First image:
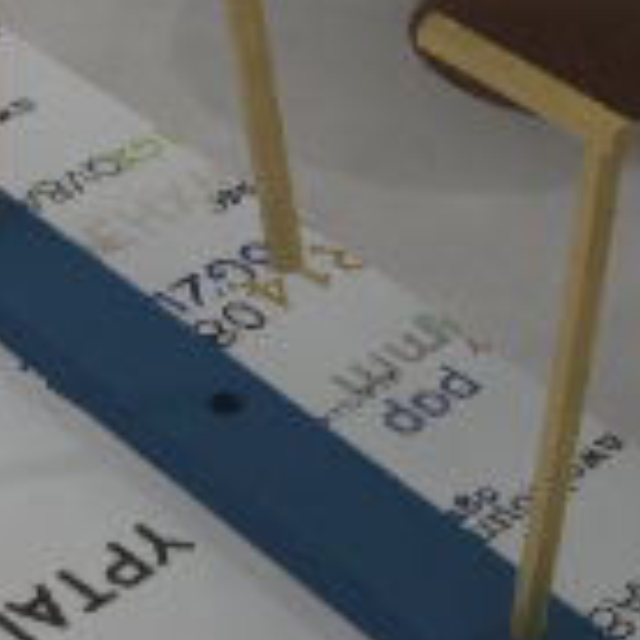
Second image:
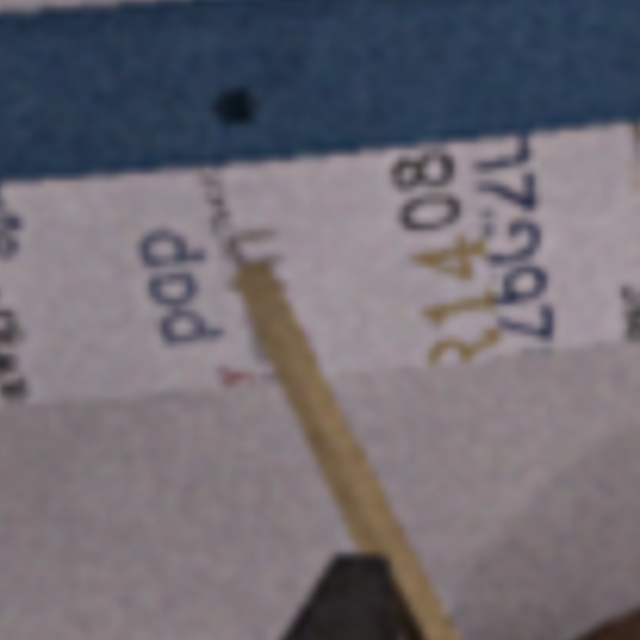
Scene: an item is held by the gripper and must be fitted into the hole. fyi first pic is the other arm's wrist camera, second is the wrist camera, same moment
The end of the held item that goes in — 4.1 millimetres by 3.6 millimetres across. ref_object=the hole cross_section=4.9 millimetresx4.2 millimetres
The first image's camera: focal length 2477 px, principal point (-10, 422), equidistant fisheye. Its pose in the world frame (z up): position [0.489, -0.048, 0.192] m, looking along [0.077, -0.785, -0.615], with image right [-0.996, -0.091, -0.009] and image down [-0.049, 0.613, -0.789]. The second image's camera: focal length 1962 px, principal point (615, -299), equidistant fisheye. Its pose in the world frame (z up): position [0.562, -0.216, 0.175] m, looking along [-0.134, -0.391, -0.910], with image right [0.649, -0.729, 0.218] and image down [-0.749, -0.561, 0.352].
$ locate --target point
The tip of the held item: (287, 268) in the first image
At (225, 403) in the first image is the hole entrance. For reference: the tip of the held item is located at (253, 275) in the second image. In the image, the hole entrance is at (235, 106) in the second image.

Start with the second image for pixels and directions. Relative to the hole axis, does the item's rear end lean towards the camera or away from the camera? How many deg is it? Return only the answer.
Towards, 7 deg

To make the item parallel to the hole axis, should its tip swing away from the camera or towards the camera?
Towards

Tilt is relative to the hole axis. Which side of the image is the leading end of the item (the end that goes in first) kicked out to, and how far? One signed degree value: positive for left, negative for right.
10°

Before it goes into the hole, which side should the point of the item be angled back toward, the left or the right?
It should be angled back toward the right.

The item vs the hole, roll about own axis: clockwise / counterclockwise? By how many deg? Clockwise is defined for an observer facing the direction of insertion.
Unclear from this view: probably between 30 deg clockwise and 8 deg counterclockwise. I'd look again from closer, or from another side.

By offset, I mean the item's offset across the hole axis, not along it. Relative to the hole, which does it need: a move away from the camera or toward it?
toward
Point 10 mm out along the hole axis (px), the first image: (230, 335)
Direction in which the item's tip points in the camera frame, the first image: [0.20, 0.81, 0.54]
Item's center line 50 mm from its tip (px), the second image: (413, 604)
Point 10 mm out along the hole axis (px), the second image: (240, 164)
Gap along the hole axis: 16.1 mm
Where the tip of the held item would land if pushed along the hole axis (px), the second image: (243, 178)
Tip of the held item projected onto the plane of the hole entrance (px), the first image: (278, 377)
